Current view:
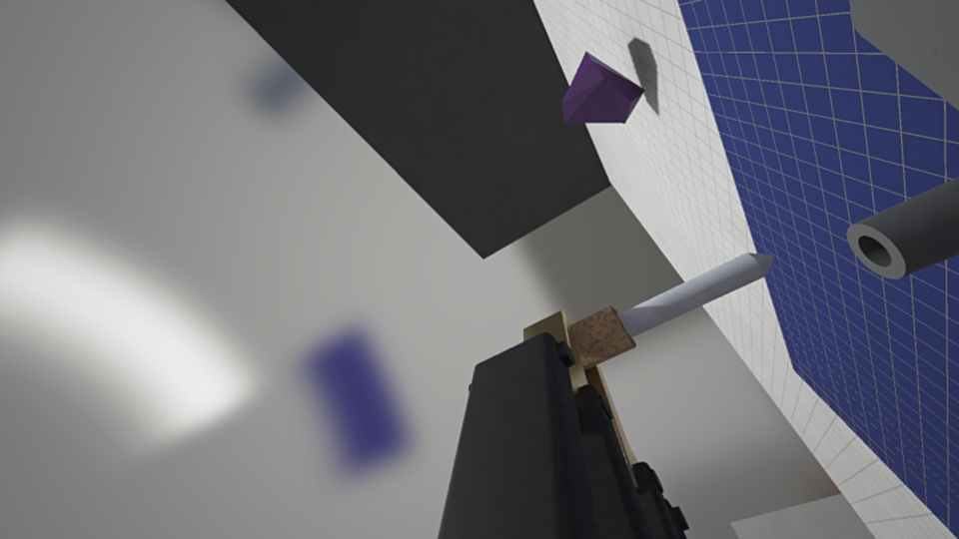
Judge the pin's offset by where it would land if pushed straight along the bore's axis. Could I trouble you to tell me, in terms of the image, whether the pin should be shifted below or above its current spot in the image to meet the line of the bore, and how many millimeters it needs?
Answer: Below, 7.6 mm

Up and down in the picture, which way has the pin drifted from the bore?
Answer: Up

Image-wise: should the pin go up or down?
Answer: Down

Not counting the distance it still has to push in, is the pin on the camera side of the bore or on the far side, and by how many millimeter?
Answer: On the far side, 8.9 mm.

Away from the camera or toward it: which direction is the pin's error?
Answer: Away from the camera.
